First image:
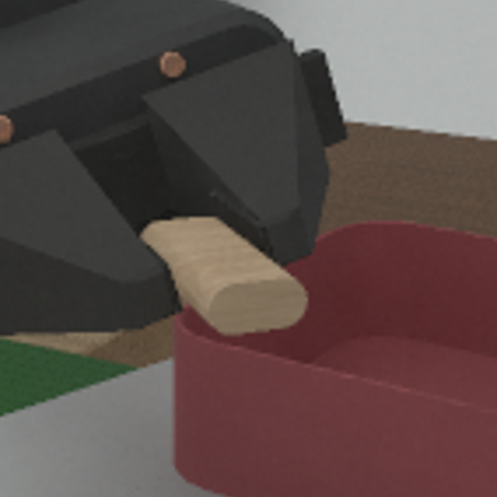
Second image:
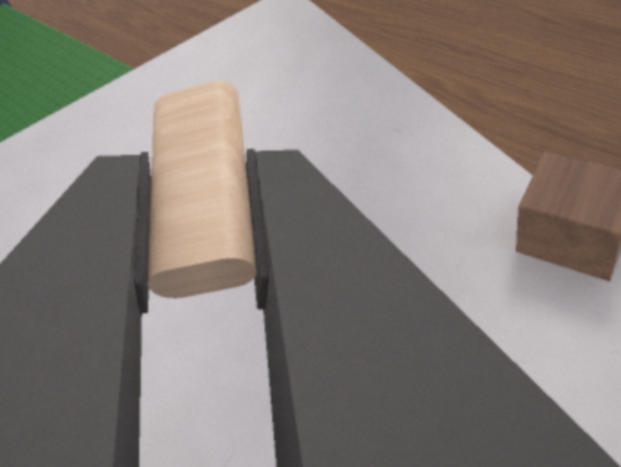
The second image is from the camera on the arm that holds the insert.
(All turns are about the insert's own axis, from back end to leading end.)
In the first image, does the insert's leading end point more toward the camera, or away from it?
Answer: toward
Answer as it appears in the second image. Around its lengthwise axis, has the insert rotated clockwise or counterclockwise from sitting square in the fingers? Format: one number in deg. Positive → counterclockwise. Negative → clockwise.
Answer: 17.0
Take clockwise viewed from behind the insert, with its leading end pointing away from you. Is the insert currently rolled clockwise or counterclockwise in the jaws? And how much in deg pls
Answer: counterclockwise, 17.0°
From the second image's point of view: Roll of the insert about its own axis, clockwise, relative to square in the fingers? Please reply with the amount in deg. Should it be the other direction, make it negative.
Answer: -17.0
